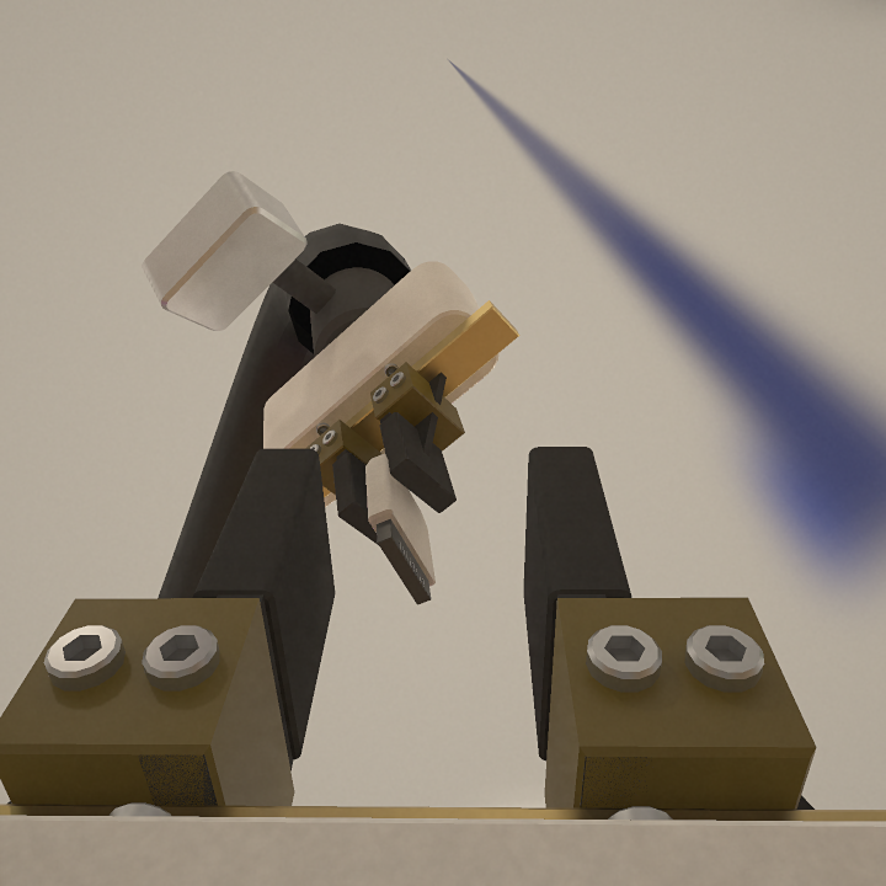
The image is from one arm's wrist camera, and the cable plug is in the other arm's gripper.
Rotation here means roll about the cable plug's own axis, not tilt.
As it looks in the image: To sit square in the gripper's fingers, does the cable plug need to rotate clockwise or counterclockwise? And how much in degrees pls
17.9 deg counterclockwise
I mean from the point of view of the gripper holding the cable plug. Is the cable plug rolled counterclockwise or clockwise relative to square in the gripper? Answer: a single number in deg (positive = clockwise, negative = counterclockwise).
-17.9
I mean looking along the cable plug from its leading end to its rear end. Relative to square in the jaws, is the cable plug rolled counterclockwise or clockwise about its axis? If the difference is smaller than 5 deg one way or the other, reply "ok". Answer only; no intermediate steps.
clockwise
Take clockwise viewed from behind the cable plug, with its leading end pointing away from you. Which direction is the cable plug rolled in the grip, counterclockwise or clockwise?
counterclockwise
